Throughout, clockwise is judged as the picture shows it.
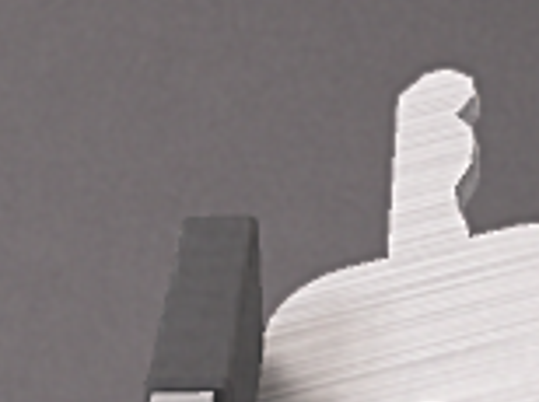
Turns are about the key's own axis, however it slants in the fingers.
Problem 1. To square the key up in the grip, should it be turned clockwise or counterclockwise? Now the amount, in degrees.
16° clockwise
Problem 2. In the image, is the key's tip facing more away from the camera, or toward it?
Away
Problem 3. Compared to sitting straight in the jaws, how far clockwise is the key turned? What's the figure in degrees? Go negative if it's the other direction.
-16
